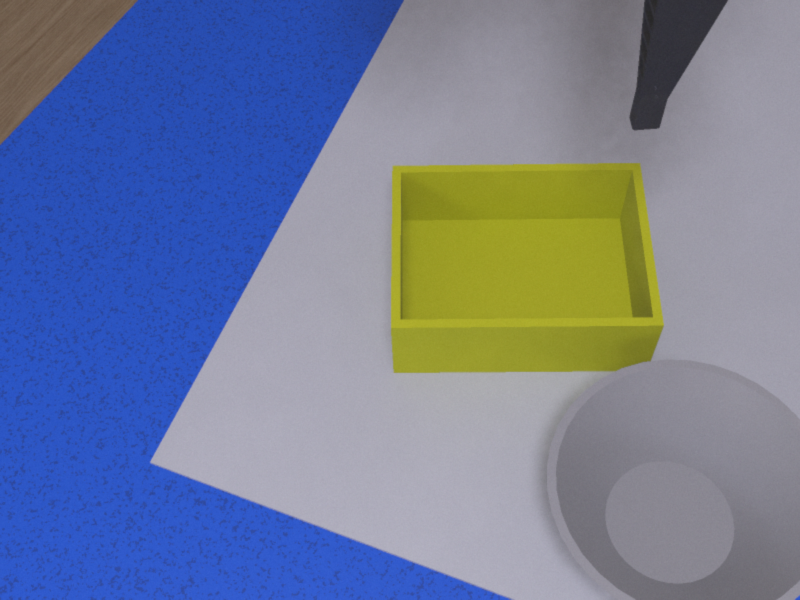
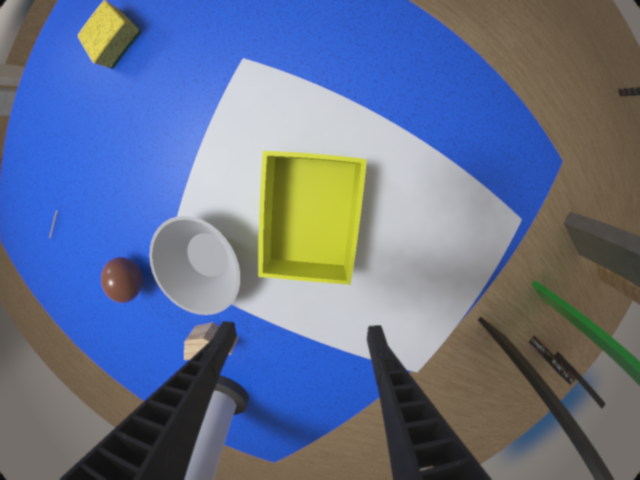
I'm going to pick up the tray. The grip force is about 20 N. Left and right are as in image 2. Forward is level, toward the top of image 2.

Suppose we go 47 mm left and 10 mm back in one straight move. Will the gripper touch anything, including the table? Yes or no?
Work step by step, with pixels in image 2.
Path of the gripper's tip: (300, 333) to (211, 340)
Height above the table: 152 mm to 152 mm
Nothing is in the way.
Answer: No
